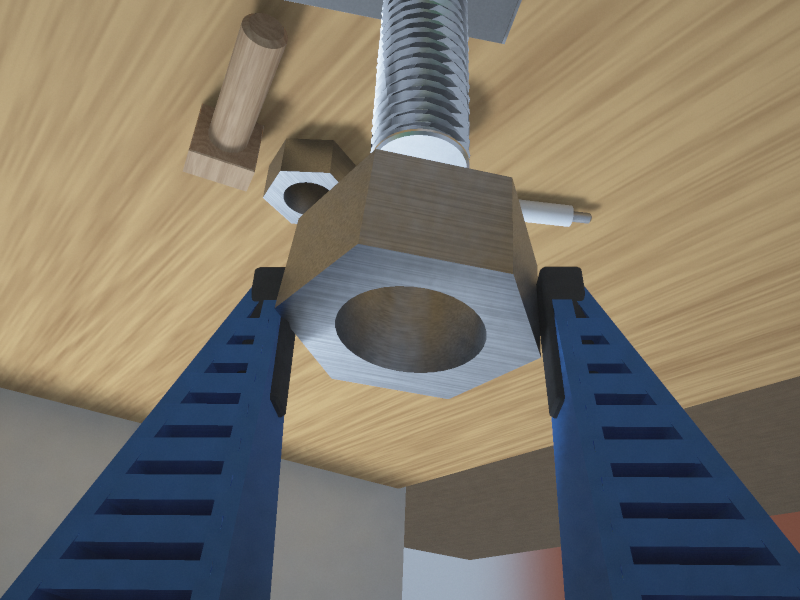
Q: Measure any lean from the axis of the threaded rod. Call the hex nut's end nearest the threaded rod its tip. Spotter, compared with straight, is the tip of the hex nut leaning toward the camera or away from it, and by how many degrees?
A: Away from the camera, 6°

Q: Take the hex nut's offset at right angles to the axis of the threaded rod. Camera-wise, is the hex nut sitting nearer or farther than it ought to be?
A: nearer

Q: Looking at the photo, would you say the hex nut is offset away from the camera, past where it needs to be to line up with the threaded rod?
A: No

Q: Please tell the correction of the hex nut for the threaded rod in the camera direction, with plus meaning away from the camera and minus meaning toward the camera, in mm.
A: +17.4 mm

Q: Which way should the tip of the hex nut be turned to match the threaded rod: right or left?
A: Left

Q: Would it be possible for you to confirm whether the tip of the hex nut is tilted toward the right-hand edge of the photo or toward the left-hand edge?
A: It is tilted toward the right-hand edge.
